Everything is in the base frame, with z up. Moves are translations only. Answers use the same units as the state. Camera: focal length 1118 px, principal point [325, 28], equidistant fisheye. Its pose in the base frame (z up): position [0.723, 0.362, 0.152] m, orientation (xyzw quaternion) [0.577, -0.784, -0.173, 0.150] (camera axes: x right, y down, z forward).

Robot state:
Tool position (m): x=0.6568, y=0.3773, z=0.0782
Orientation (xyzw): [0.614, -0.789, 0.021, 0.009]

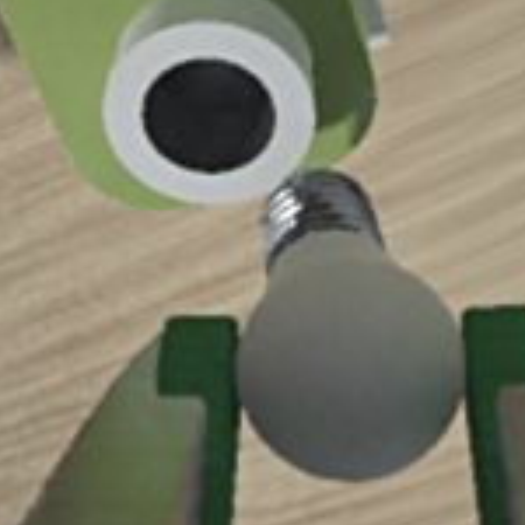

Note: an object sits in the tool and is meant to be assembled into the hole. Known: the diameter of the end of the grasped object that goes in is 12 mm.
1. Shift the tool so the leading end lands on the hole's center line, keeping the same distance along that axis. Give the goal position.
x=0.6708, y=0.3840, z=0.0782

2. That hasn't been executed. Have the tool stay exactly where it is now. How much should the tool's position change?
x=0.0000, y=0.0000, z=0.0000
